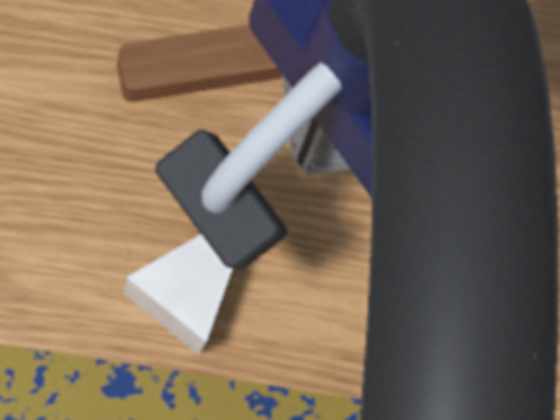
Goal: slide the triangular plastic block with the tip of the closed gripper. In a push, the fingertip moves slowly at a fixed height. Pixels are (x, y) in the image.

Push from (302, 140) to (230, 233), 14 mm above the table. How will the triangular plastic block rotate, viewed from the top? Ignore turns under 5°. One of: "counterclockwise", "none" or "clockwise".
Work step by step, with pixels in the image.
In the image, it goes mostly down.
The center of mass is at (192, 281).
The push's line passes through the center of mass.
Pushing down, through the center of mass, slides it with almost no turn.
Answer: none
